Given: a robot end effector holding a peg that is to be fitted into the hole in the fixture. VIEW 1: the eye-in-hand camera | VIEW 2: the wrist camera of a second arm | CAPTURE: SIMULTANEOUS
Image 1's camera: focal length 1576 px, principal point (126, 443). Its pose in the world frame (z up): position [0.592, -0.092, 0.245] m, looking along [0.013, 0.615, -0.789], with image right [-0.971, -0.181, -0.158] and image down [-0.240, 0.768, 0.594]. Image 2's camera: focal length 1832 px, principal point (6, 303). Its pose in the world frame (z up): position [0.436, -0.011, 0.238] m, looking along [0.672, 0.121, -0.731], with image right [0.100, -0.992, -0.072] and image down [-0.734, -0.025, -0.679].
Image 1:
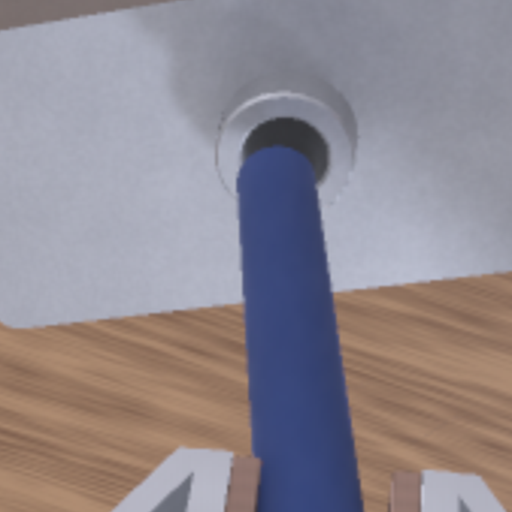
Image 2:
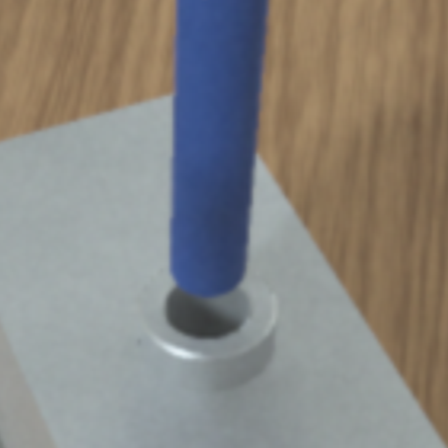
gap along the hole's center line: 6.2 mm
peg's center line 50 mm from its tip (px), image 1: (302, 443)
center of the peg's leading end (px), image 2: (207, 265)
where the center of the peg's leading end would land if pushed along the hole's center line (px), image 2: (207, 301)
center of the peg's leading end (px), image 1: (276, 182)

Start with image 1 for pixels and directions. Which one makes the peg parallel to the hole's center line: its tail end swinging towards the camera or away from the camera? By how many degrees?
away, 1.0 deg
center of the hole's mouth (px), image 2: (207, 304)

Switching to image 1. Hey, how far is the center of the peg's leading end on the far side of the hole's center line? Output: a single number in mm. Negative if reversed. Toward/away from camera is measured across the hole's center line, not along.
-0.1
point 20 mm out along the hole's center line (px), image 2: (208, 182)
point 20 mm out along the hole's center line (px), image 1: (269, 242)

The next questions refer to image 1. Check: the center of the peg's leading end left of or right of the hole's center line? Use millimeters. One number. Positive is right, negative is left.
-0.5

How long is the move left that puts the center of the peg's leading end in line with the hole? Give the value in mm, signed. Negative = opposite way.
-0.5
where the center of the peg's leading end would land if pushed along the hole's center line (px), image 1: (280, 158)
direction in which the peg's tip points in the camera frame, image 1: [0.03, -0.60, 0.80]
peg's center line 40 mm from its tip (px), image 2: (221, 24)
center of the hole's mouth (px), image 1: (284, 159)
